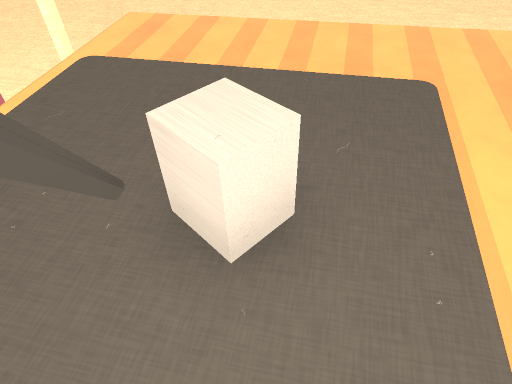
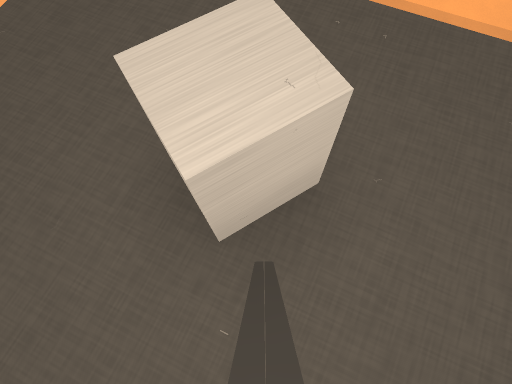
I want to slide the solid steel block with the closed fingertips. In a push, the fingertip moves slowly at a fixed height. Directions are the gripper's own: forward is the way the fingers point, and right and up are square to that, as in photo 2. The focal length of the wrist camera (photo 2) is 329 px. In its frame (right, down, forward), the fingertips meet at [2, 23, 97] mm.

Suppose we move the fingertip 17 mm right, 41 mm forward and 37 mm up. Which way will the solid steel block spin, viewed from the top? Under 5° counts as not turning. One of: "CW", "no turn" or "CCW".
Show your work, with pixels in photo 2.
The push goes from [264, 269] to [309, 114].
In photo 2, it goes mostly up.
The center of mass is at [237, 133]. Projected to the push's height, it's at [236, 125].
The push's line passes right of the center of mass.
Pushing up, right of the center of mass, turns it counterclockwise.
Answer: CCW

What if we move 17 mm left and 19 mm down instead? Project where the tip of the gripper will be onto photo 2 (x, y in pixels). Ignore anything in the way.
[211, 317]

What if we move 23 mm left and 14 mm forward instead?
[194, 243]

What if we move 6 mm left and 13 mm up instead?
[240, 231]
